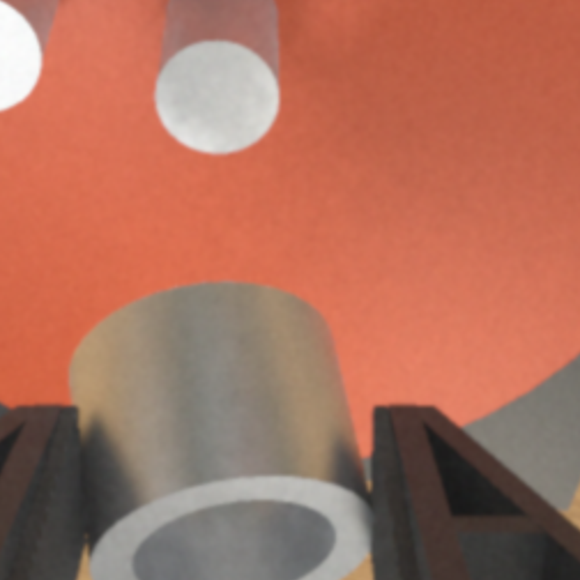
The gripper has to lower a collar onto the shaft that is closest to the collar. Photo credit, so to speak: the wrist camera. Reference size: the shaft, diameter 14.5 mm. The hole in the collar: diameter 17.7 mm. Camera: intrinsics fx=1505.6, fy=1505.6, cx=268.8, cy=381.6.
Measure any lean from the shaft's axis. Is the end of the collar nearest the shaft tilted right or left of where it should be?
left
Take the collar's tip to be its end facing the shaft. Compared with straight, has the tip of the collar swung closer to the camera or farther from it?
closer
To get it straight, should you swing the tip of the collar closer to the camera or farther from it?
farther
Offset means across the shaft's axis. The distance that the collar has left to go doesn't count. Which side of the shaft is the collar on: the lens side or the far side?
the far side
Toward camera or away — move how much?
3 mm toward the camera.
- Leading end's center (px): [202, 363]
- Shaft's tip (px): [217, 98]
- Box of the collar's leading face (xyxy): [68, 279, 332, 436]
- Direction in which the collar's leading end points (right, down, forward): [-0.16, -0.81, 0.56]
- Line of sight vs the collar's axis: 55°
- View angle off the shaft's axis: 26°
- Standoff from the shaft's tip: 49 mm
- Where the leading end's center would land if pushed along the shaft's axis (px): [217, 119]
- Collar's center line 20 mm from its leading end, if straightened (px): [193, 507]
